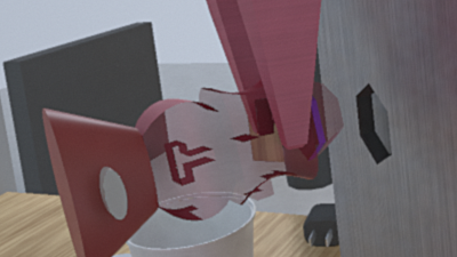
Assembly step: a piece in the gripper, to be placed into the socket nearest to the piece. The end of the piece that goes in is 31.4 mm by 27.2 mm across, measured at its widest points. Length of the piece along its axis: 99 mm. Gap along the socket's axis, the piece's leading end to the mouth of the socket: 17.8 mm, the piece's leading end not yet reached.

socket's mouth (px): (372, 124)
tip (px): (329, 110)
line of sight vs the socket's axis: 67°
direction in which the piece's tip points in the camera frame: [0.86, -0.21, 0.47]
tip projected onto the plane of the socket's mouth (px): (371, 101)
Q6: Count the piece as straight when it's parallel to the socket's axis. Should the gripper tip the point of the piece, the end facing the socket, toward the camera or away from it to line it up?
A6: Toward the camera
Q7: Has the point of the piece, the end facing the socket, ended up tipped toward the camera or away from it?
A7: Away from it
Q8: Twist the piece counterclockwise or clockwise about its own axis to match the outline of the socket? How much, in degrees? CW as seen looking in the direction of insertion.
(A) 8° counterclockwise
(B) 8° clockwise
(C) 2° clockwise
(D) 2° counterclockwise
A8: B
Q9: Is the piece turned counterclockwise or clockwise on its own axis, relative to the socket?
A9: counterclockwise
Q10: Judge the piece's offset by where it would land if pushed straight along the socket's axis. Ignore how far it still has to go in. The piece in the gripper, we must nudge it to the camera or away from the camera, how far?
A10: Away from the camera, 3 mm.
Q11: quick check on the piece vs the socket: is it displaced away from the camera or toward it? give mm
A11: toward the camera, 3 mm
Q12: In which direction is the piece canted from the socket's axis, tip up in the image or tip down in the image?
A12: up
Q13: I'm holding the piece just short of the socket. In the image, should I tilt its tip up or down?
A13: Down
